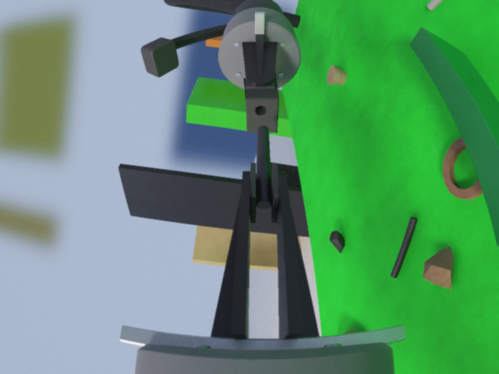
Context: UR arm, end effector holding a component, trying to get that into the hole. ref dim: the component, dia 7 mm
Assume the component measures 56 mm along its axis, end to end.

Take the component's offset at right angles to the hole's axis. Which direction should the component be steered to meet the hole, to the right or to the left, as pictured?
It should be steered to the left.
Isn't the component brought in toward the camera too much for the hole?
Yes
